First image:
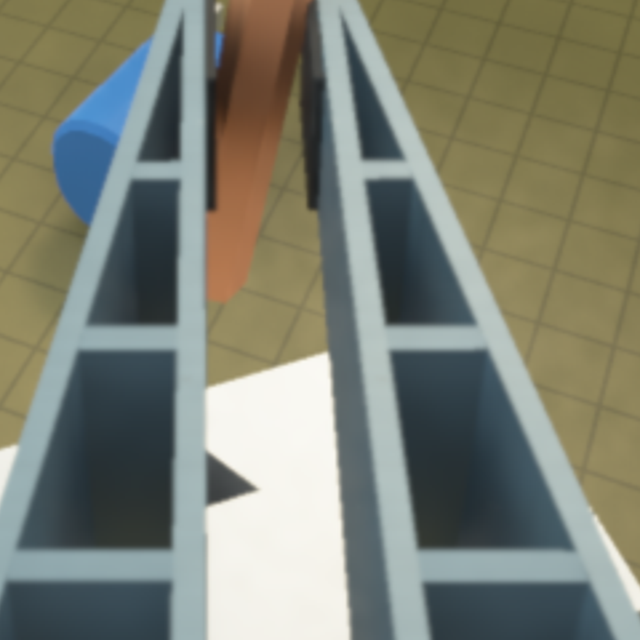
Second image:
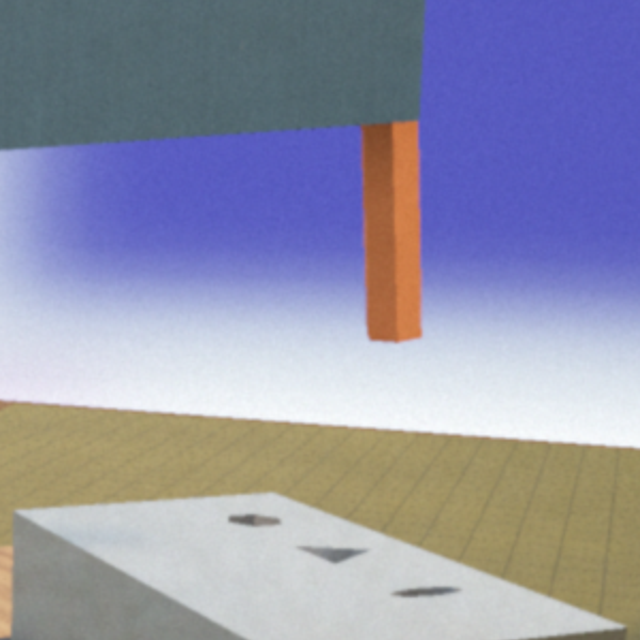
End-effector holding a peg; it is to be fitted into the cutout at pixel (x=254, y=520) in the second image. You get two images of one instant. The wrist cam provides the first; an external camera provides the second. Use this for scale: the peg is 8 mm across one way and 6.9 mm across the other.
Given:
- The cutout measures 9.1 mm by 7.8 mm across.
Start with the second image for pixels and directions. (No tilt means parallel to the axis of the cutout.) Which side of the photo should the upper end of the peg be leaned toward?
The right.
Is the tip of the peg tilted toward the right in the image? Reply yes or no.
yes
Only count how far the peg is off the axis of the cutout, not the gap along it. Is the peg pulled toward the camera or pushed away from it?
pulled
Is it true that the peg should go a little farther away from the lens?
Yes
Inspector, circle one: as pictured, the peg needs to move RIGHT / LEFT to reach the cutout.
Left
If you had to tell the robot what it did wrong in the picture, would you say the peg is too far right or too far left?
I'd say it's too far right.
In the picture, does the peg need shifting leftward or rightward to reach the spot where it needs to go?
It needs shifting leftward.
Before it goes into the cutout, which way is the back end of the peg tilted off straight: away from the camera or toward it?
The back end is tilted 9° toward the camera.
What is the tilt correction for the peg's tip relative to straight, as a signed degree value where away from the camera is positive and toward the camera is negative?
-9°
